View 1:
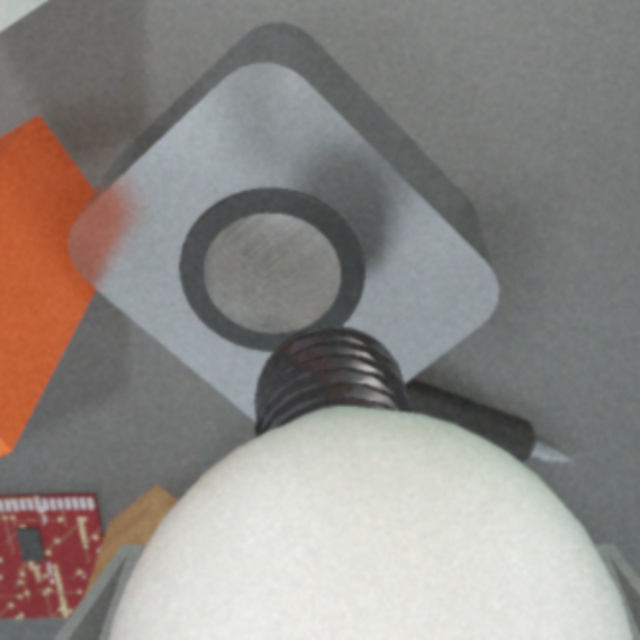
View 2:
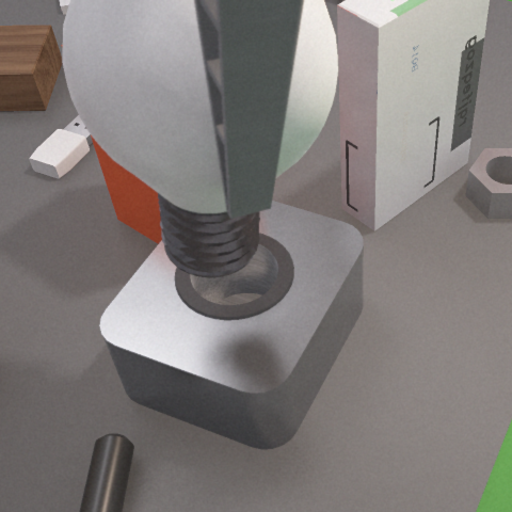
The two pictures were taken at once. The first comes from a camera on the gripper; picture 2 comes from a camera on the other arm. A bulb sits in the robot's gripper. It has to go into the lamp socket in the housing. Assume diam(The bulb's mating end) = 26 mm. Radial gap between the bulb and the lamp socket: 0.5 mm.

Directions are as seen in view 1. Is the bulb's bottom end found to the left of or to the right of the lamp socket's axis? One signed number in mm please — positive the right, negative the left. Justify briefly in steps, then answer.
Leading end at [329, 388], lamp socket at [272, 275]
Gap along the axis ≈ 26.7 mm
Pushed straight in, it lands at [332, 306]
Its miss has a component of 63.2 px to the right
Scale that way ≈ 5.06 px/mm
Offset = 63.2 / 5.06 = 12.5 mm
Final answer: 12.5

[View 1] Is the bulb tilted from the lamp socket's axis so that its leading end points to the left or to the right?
Left

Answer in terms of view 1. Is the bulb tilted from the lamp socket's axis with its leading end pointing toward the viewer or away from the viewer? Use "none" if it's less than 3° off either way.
Away

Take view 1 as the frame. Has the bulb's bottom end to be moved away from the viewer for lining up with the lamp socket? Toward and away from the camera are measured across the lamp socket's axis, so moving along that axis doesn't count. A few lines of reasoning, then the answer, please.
View 1: leading end at [329, 388], lamp socket at [272, 275]
View 2: leading end at [211, 243], lamp socket at [234, 271]
Let g be the gap along the axis, d the offset away from view 1's camera, and s the offset to the right in view 1
s ≈ 12.5 mm
In view 1 it looks 17.6 mm out along the axis: 0.5 g + 0.86 d - 0.06 s = 17.6
In view 2 it looks 8.6 mm out along the axis: 0.68 g - 0.06 d - 0.73 s = 8.6
Solving: g = 26.6 mm, d = 5.9 mm
Final answer: No
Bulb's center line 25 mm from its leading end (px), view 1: [342, 480]
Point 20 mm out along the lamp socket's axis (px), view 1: [262, 331]
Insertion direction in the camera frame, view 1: [0.00, -0.39, 0.92]
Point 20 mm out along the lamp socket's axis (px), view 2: [226, 225]
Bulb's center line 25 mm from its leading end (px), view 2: [208, 177]
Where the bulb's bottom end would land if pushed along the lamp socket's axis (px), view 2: [224, 305]

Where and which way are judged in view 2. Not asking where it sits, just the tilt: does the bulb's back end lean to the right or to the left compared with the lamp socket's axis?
Right
